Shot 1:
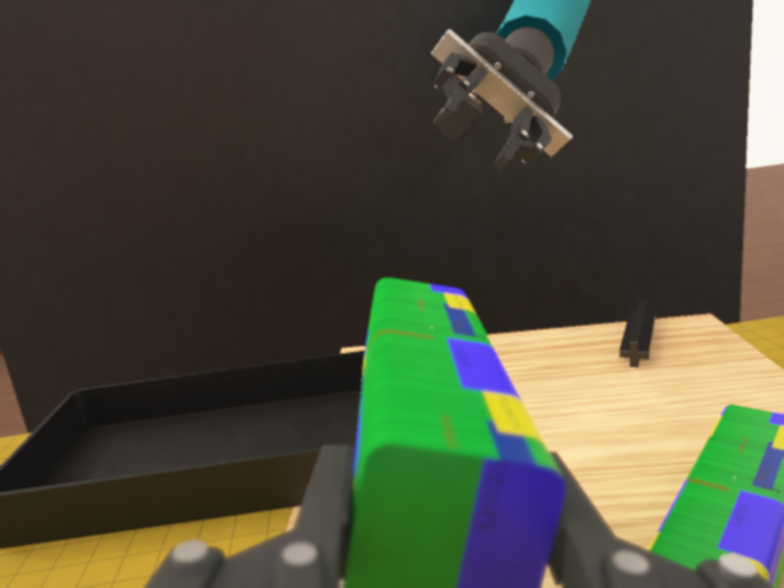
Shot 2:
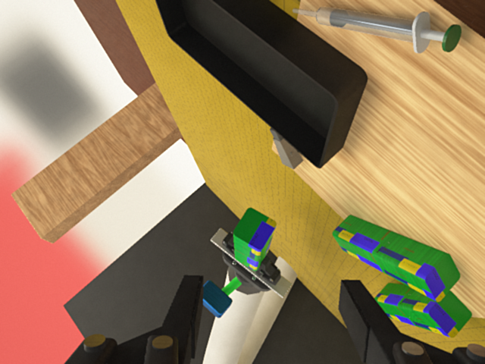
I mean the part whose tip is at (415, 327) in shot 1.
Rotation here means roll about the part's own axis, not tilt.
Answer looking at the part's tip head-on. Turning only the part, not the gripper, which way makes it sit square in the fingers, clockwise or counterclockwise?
clockwise

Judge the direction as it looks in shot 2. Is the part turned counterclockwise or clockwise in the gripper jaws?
counterclockwise

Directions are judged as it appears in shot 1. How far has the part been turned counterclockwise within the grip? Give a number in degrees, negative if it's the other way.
-7
